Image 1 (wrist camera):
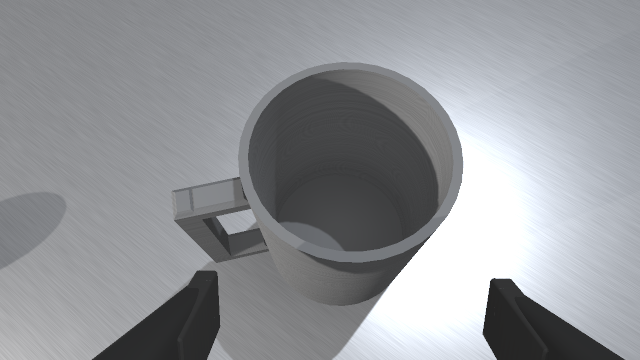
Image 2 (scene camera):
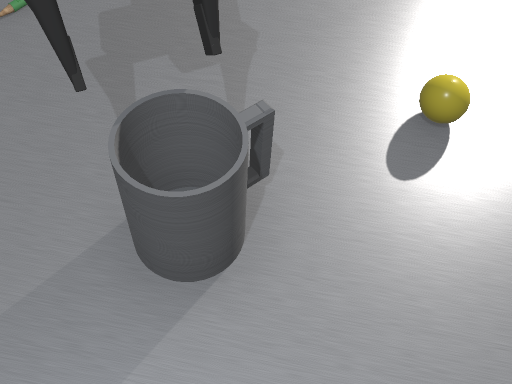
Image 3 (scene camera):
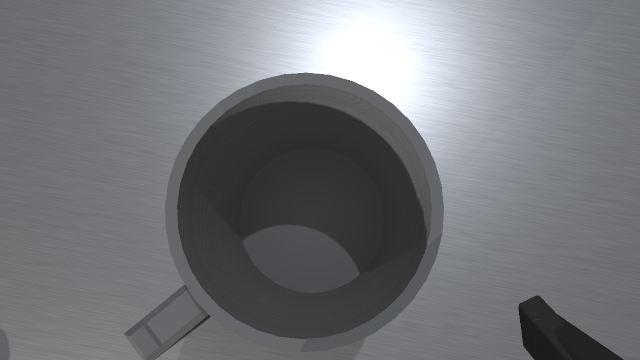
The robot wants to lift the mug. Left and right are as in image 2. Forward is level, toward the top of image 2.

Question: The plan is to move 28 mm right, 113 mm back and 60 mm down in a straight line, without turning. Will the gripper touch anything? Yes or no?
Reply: Yes
